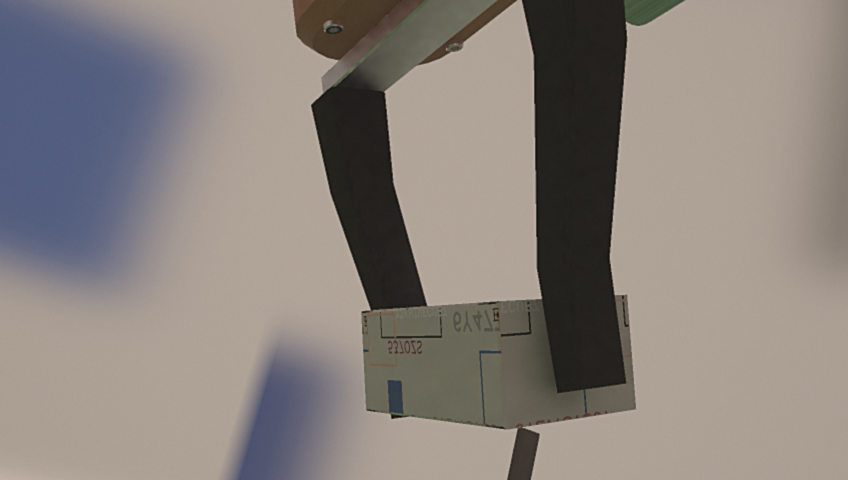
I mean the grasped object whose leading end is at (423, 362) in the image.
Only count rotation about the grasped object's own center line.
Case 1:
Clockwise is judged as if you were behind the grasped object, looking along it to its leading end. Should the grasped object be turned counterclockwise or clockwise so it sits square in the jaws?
Clockwise

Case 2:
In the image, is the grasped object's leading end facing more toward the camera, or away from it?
Toward

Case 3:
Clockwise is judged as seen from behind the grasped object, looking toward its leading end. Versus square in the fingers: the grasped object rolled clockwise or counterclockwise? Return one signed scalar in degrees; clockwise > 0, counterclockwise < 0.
-8.5

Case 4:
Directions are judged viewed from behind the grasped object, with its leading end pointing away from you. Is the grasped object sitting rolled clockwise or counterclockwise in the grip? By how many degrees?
Counterclockwise, 8.5°
